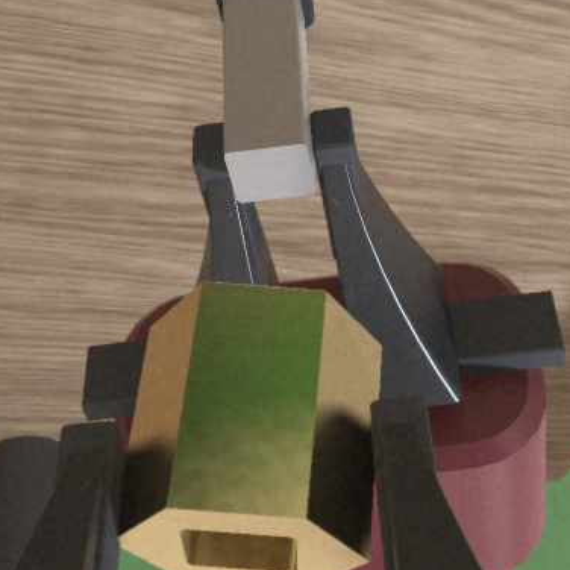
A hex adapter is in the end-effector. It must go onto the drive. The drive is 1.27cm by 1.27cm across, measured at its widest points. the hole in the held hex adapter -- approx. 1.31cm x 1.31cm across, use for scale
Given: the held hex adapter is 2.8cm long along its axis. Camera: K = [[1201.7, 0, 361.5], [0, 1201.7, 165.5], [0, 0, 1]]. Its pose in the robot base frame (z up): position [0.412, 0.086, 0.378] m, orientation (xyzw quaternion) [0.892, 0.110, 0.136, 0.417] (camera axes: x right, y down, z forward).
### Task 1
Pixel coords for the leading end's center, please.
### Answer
(266, 334)
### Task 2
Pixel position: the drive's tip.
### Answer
(271, 174)
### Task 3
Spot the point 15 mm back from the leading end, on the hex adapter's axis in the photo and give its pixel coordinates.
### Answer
(252, 445)
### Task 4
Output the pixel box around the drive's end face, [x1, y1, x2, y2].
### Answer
[222, 143, 317, 203]
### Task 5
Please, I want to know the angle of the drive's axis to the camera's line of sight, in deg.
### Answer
51°
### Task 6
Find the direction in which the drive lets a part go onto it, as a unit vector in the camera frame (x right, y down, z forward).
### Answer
[-0.08, -0.78, 0.63]
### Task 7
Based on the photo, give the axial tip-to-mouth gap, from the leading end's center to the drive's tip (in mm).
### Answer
36.0 mm
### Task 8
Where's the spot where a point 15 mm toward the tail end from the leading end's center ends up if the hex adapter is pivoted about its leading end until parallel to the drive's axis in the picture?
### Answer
(270, 442)
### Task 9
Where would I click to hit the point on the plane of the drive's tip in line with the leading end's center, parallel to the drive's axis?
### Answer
(258, 122)
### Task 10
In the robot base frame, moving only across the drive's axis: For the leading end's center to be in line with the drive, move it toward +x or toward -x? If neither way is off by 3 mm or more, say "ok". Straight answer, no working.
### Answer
+x
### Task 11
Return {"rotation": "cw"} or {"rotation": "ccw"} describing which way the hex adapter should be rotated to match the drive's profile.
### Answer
{"rotation": "ccw"}
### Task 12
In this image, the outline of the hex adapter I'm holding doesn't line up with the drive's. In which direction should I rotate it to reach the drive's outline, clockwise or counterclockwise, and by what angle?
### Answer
Counterclockwise, 8°.
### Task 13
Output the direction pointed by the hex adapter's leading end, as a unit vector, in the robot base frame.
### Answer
[0.19, 0.12, -0.98]
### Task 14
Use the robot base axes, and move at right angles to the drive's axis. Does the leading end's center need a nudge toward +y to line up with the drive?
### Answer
No
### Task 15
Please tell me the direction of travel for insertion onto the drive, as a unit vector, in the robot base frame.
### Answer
[0.07, 0.02, -1.00]
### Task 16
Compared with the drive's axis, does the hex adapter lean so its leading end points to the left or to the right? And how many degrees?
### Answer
Right, 8°
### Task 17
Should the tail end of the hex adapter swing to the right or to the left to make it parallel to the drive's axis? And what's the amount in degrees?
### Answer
Right, 8°
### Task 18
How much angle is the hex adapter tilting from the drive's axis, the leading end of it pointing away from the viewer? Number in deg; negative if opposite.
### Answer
-4
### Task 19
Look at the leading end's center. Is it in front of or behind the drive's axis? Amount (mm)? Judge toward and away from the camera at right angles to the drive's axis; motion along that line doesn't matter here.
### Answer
In front, 12.3 mm
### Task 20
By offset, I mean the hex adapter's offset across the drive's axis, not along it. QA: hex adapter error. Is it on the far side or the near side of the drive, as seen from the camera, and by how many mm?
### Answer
Near side, 12.3 mm
